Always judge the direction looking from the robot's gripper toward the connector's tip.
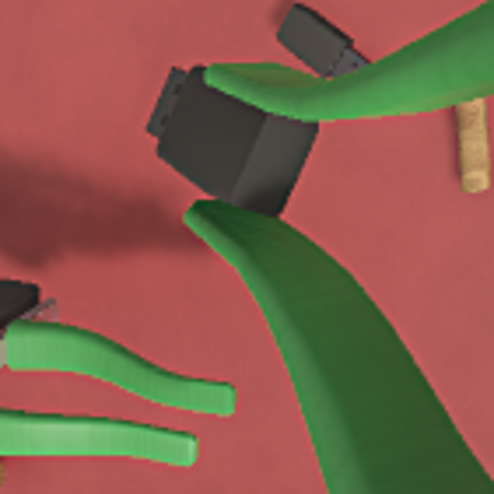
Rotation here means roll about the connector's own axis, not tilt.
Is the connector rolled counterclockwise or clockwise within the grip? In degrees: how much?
19 degrees clockwise
